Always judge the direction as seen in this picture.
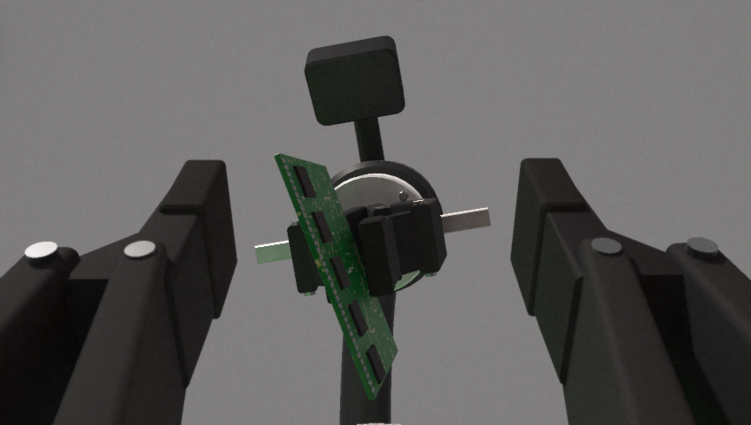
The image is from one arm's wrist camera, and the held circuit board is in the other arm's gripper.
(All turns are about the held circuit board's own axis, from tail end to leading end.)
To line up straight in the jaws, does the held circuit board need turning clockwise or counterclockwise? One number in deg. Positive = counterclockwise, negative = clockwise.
-12

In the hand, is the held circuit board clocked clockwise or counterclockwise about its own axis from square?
Counterclockwise
